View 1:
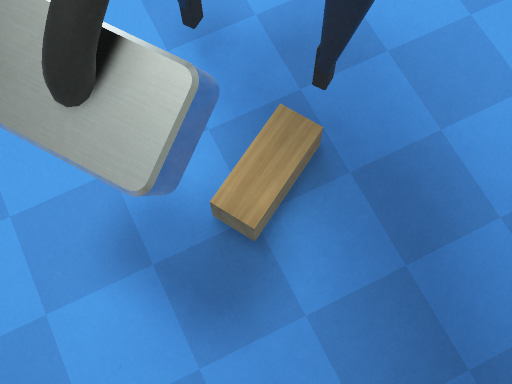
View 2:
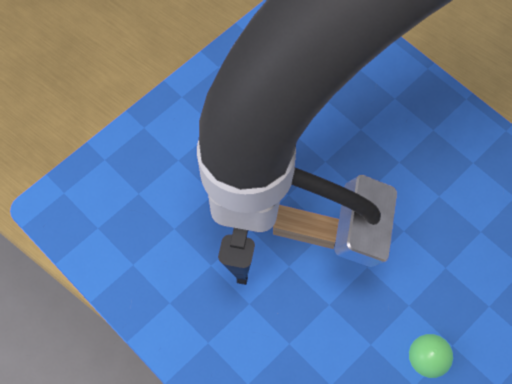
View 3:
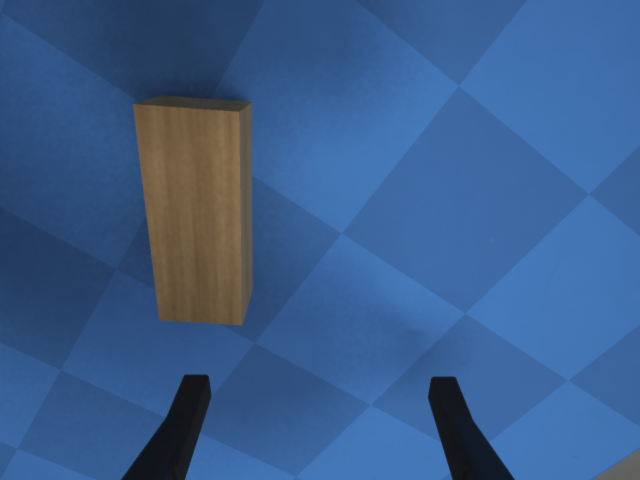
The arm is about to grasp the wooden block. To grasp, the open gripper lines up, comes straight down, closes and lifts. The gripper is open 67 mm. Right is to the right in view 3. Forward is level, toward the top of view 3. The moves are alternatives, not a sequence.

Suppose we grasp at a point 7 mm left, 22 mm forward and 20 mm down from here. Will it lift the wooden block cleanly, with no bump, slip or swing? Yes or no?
No

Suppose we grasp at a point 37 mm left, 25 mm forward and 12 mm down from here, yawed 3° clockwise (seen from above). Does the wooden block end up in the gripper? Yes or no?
Yes

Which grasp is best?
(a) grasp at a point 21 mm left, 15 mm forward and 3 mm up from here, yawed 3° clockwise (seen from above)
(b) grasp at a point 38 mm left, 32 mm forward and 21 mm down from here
(b)

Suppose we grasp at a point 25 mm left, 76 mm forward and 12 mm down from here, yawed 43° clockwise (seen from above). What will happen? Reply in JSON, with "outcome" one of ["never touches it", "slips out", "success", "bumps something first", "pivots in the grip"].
{"outcome": "slips out"}

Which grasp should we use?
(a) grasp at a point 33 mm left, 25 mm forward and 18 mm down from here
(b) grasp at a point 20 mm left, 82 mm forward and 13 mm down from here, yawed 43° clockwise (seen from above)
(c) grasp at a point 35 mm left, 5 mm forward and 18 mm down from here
(a)

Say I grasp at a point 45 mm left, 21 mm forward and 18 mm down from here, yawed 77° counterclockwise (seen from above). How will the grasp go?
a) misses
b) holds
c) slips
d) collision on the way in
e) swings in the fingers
d

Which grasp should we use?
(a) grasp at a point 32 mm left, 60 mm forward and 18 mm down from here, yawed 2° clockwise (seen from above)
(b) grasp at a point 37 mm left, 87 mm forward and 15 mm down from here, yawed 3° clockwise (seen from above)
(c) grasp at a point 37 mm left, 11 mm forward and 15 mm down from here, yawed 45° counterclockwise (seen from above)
(a)

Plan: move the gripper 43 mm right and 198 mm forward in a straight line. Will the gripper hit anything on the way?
No
